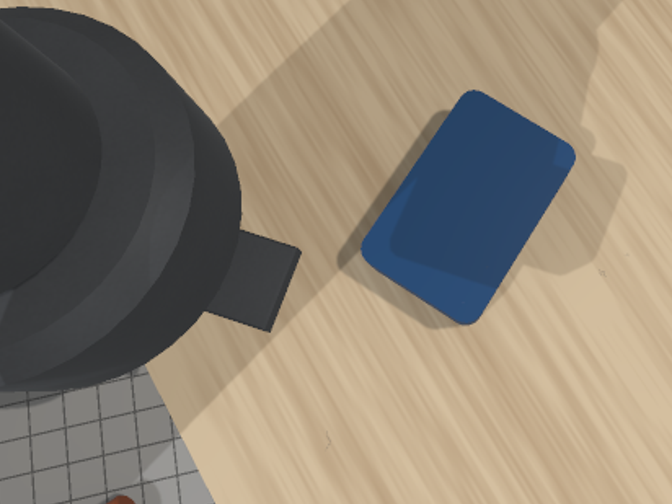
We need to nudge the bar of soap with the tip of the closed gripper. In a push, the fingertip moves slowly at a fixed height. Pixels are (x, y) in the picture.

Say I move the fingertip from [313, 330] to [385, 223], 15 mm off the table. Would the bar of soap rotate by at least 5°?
Yes.
